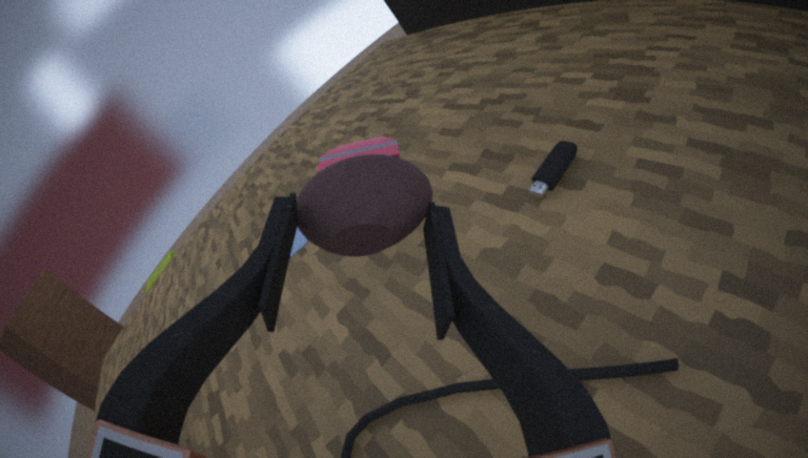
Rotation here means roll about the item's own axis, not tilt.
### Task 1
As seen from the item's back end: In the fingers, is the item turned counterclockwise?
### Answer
yes
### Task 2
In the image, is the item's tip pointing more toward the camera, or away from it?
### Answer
away
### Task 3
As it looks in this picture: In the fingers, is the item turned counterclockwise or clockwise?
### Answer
counterclockwise
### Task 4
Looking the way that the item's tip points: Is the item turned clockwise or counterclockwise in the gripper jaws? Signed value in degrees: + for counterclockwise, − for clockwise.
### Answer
18
